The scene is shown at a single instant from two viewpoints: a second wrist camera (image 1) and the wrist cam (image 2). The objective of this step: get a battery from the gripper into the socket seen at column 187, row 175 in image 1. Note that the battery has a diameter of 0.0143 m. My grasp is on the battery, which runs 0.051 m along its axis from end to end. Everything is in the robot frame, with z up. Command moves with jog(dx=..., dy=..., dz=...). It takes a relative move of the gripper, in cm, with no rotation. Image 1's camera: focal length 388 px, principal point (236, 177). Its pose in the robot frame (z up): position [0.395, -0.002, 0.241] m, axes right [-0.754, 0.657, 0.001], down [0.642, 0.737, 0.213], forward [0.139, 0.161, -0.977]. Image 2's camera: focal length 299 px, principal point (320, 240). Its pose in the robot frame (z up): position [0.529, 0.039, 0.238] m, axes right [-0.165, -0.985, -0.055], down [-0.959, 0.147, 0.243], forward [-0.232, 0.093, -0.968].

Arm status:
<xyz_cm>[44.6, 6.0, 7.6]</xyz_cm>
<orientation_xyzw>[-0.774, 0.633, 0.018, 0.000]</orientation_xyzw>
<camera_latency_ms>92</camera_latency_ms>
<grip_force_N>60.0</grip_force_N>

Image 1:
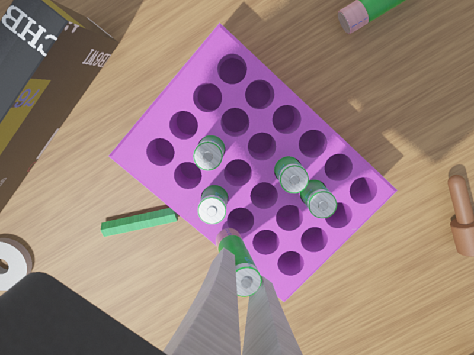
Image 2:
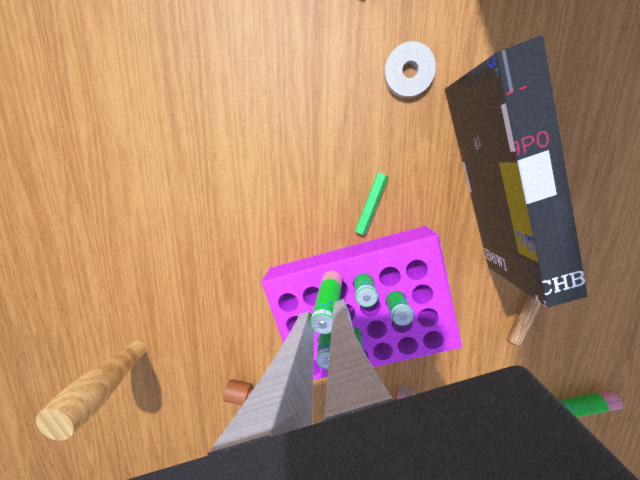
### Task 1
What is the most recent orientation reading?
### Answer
[-0.774, 0.633, 0.018, 0.000]
